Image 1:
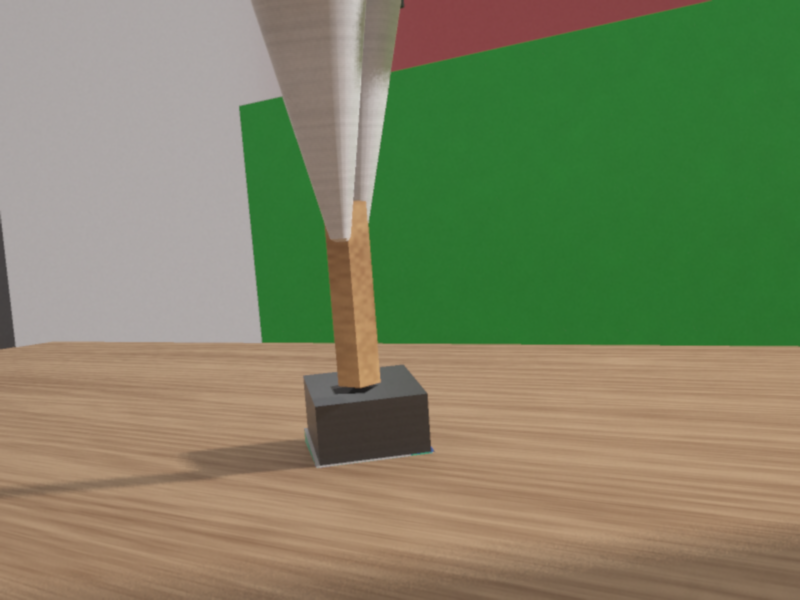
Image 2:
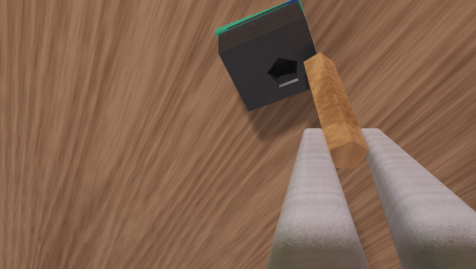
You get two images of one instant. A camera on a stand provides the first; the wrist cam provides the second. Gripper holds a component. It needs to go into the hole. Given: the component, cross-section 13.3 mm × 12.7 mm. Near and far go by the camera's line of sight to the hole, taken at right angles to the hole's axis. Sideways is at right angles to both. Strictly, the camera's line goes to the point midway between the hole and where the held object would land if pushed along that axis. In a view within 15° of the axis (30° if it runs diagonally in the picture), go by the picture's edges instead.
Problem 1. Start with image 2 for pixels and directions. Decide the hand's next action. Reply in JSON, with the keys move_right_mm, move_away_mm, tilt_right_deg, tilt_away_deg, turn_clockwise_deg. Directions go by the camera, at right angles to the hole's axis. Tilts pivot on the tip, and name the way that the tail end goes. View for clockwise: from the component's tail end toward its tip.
{"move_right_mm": -15.1, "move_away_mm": 0.6, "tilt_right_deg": 2, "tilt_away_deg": 0, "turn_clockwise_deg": -23}
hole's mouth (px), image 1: (352, 388)
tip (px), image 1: (359, 382)
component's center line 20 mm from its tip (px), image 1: (354, 320)
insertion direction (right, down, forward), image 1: [0.07, 0.98, 0.18]
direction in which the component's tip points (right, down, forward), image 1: [0.07, 0.99, 0.14]
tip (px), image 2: (317, 66)
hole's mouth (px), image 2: (284, 72)
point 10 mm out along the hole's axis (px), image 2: (287, 83)
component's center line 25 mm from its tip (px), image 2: (328, 98)
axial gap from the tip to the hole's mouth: 5.7 mm
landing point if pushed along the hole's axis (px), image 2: (315, 60)
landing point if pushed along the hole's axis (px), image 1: (360, 399)
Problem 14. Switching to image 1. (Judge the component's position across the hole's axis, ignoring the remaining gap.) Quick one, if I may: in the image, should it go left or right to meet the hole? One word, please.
left
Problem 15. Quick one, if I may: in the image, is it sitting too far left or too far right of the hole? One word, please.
right
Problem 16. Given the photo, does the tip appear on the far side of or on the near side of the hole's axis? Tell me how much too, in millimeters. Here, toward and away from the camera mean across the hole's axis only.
15.0 mm to the near side
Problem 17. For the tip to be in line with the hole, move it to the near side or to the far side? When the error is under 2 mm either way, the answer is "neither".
far side
